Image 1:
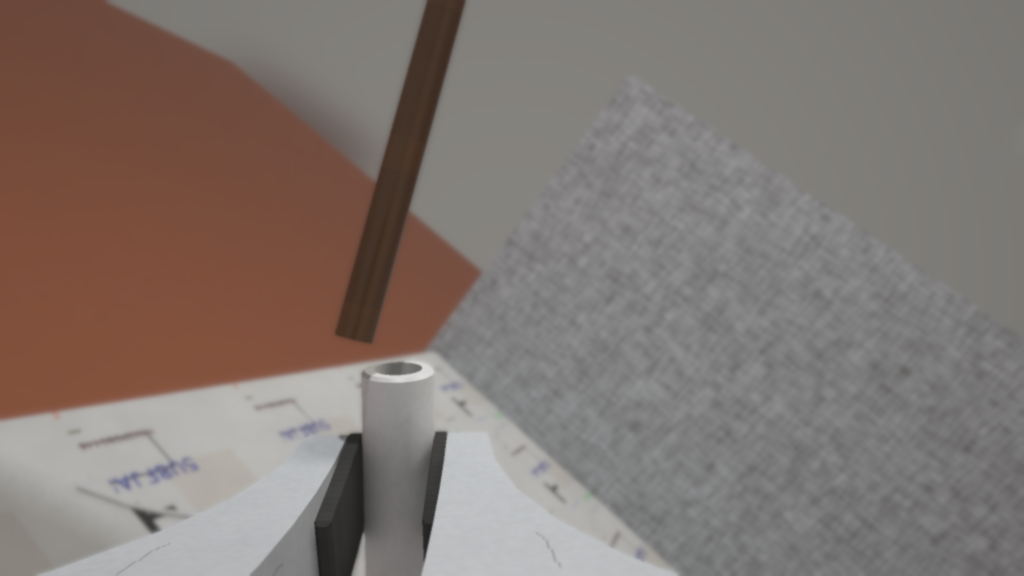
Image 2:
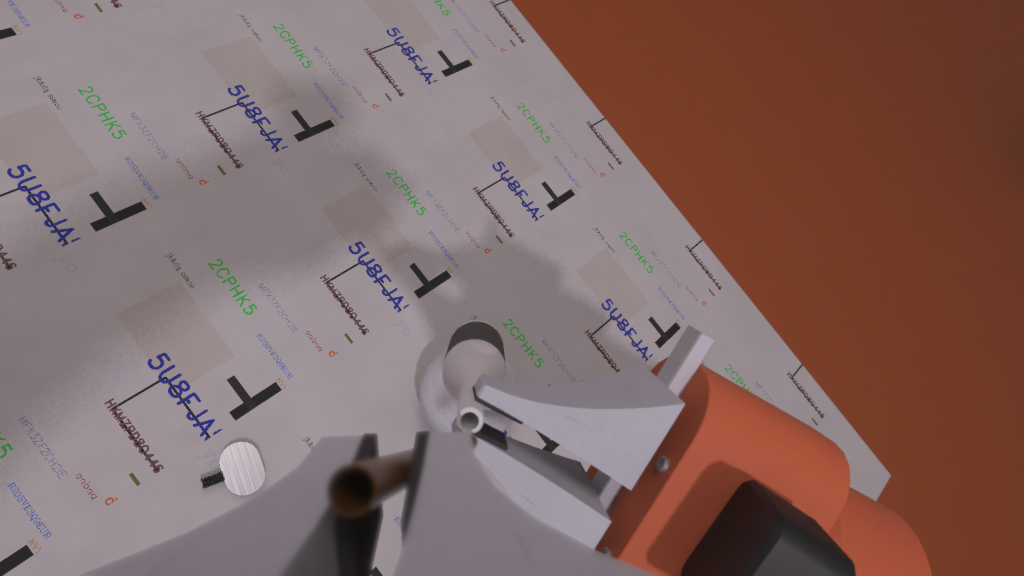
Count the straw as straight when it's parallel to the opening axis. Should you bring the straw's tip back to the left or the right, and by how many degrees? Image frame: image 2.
The left, 4°
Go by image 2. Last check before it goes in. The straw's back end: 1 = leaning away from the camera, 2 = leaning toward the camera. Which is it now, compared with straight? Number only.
2
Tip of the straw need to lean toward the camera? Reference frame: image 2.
Yes
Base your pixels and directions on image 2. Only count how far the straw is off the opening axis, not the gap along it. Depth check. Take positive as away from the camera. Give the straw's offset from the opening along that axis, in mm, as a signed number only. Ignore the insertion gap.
+5.1
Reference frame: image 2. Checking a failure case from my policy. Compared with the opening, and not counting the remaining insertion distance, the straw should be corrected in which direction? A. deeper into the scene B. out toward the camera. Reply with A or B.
B
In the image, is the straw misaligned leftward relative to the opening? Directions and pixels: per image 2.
No
